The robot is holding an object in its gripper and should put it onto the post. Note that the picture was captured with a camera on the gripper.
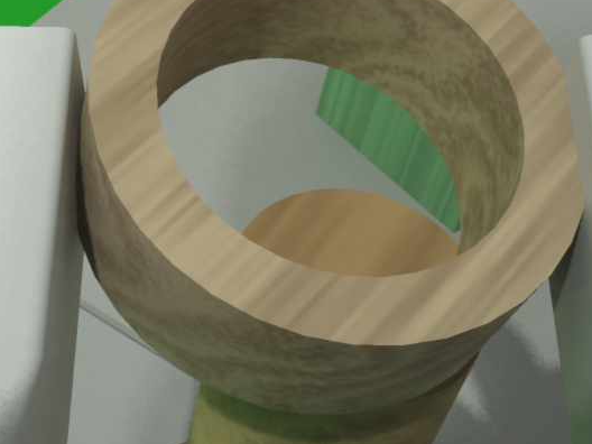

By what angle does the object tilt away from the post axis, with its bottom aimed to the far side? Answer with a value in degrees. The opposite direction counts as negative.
9
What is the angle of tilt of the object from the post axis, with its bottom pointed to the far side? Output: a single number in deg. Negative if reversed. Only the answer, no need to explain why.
9
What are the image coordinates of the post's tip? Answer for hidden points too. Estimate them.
[358, 288]
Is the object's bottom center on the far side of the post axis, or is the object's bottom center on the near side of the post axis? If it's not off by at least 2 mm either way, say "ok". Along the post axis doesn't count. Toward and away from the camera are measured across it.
ok
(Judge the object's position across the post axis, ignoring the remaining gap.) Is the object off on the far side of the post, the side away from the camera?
Yes
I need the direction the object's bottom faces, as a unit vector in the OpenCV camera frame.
[-0.16, 0.54, 0.83]
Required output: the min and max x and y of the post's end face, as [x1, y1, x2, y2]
[229, 188, 487, 404]
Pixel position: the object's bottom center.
[298, 195]
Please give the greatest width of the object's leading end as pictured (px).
459
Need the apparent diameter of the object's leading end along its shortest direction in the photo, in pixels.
384
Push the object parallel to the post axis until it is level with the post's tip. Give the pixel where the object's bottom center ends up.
[283, 247]
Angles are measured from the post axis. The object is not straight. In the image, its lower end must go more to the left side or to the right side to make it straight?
right
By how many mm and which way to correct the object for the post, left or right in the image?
6 mm right
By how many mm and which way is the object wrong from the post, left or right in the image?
6 mm left
